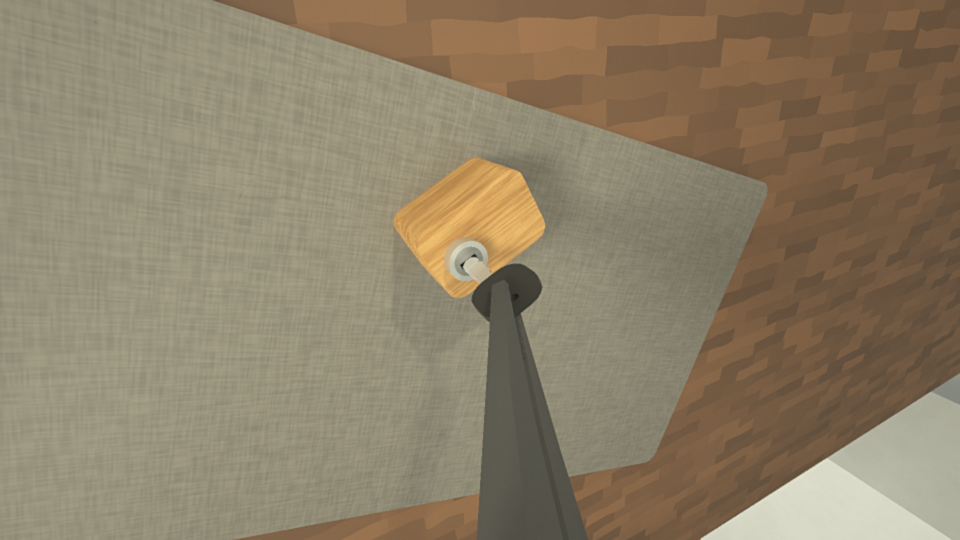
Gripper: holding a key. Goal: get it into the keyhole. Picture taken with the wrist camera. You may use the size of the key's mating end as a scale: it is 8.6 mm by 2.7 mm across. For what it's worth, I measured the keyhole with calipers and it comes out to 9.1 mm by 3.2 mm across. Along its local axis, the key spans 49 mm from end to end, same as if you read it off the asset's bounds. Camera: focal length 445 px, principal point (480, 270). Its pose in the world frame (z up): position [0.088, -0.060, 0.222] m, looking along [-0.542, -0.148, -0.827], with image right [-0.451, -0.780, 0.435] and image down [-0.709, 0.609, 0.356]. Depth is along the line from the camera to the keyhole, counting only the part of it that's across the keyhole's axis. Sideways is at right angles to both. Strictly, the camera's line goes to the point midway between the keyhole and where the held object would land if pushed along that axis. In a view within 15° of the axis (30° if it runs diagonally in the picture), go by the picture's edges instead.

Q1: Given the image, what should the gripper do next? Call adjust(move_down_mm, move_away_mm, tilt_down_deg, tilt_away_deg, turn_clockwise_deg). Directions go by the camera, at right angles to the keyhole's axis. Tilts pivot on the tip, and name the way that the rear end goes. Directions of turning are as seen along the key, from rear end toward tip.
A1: adjust(0.1, 0.0, 0, 0, 0)
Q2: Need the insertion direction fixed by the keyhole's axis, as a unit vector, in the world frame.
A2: [0.00, 0.00, -1.00]
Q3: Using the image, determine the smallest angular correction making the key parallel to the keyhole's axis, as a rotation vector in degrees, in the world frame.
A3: [0, 0, 0]
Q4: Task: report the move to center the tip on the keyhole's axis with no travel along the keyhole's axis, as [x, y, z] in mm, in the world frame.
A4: [0.0, 0.1, 0.0]
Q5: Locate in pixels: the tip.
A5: (469, 261)
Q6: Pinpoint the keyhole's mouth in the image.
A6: (468, 261)
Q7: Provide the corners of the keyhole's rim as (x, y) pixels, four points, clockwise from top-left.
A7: (459, 264), (474, 253), (478, 258), (462, 269)
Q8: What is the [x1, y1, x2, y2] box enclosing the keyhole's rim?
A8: [459, 253, 478, 269]
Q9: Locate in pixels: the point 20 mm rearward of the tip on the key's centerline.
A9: (488, 277)
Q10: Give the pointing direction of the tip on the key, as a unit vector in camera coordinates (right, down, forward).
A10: [-0.44, -0.36, 0.82]
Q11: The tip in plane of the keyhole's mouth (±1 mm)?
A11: yes
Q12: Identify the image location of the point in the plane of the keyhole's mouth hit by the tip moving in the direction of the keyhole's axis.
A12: (468, 261)
